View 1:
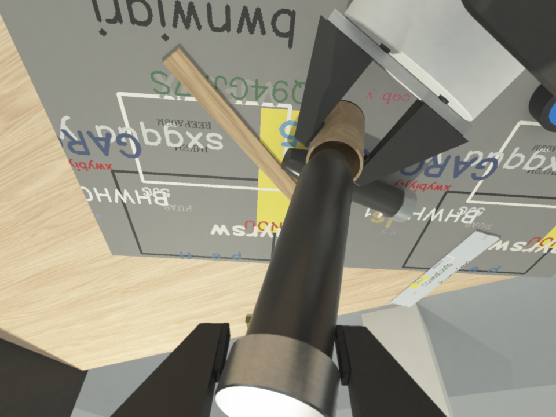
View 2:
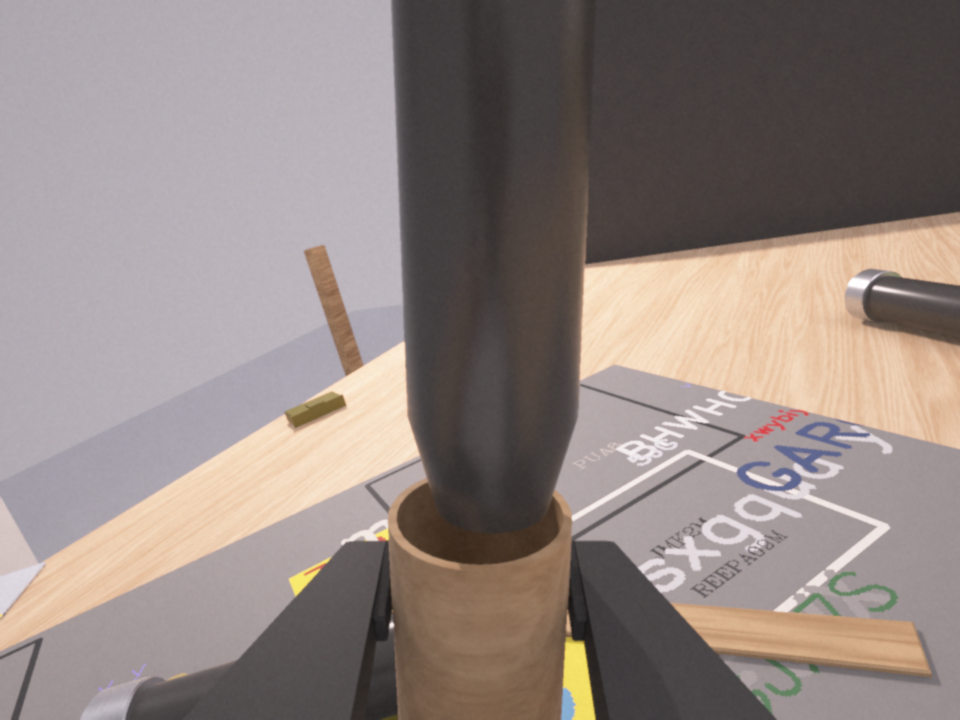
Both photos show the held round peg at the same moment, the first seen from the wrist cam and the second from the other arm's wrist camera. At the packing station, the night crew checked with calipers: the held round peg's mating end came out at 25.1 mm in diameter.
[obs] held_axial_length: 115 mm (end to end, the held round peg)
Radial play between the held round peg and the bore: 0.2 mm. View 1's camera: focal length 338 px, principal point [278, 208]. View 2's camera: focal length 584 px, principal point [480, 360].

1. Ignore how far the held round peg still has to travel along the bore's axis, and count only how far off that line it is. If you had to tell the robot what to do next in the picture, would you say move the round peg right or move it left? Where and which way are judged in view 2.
I'd say move it left.
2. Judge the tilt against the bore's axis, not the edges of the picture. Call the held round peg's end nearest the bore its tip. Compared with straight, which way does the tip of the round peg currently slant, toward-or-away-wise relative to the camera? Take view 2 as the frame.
Toward the camera
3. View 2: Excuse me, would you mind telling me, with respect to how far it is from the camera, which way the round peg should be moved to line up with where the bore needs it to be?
Nearer the camera
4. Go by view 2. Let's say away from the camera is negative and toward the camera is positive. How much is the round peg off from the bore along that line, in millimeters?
-1 mm
